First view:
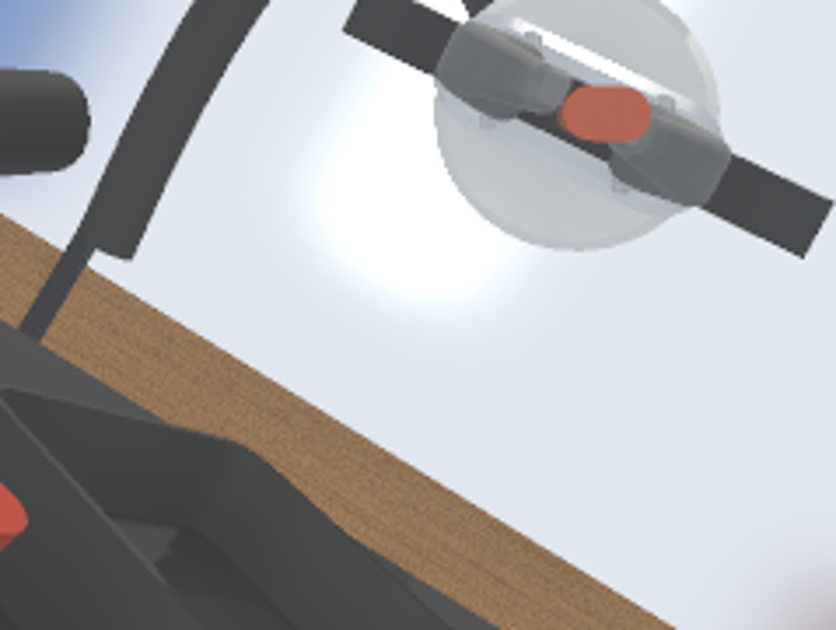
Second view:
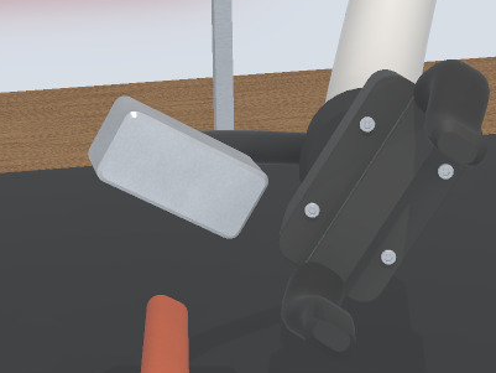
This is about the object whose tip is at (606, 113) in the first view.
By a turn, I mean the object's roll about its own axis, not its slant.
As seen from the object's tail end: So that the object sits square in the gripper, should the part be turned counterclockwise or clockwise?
Counterclockwise
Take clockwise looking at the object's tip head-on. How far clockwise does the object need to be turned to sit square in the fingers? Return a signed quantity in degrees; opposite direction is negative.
+23
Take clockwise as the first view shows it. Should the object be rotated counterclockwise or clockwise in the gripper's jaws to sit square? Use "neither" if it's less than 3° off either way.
Clockwise
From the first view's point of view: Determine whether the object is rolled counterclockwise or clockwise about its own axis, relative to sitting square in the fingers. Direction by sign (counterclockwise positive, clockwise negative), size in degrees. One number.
+23
